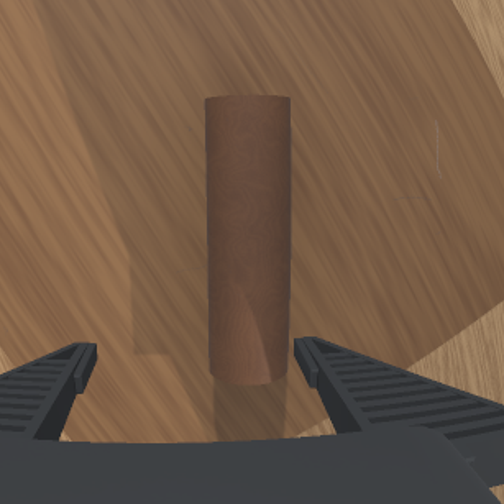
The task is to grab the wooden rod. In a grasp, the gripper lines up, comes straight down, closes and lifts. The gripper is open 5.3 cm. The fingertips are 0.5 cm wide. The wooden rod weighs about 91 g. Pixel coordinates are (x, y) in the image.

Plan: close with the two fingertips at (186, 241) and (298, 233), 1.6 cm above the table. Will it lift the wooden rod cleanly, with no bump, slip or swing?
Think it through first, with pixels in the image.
Way in: clear.
The fingers overlap it by 2.3 cm from their tips.
Width at the pads: 3.8 cm
Once gripped, the pads press on it head-on.
Weight: about 91 g
Center of mass: (249, 239), 0.1 cm horizontally from the middle of where it's gripped
The pads can hold that.
Answer: Yes
